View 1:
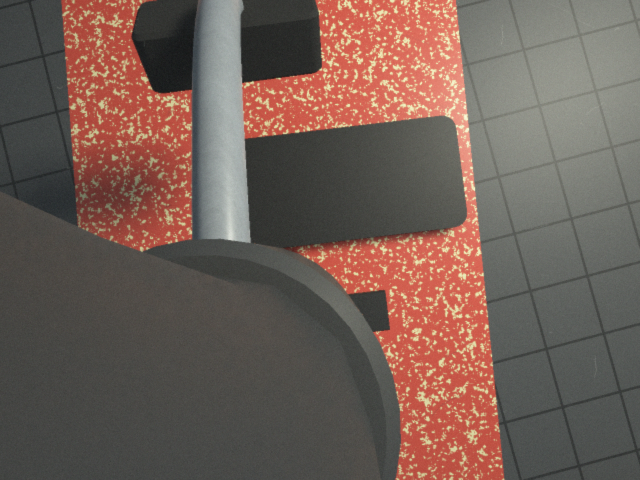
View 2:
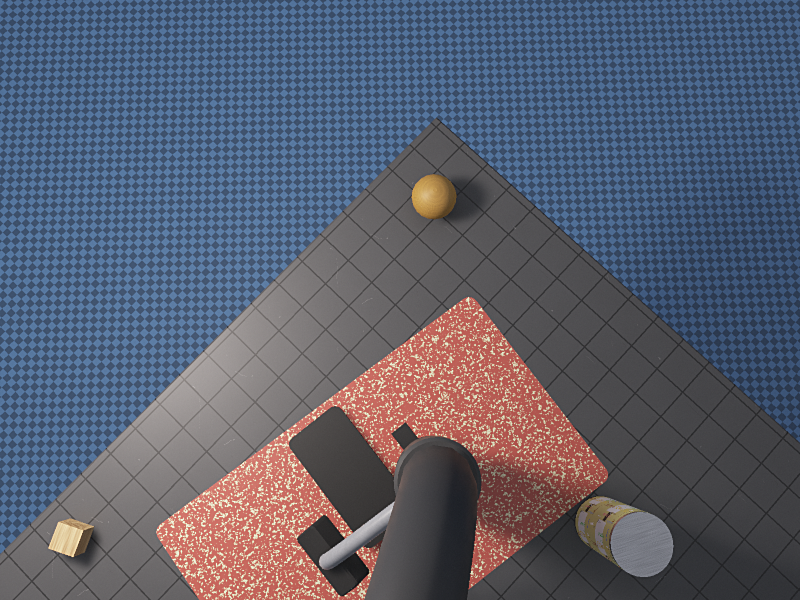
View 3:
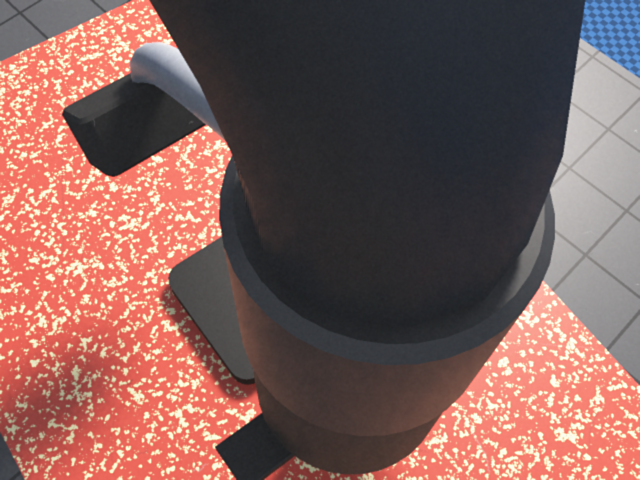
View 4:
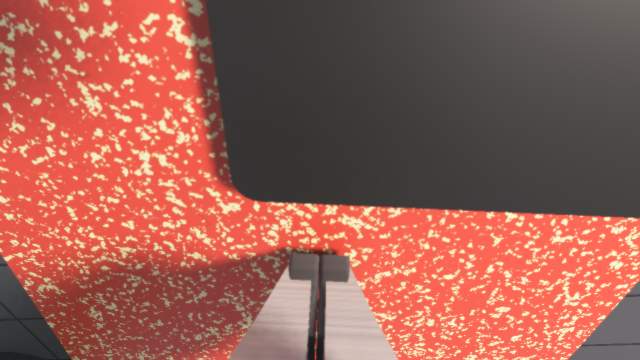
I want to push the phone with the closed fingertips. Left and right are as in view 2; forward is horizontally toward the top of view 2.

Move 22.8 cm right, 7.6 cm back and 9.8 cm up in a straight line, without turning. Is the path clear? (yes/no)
no
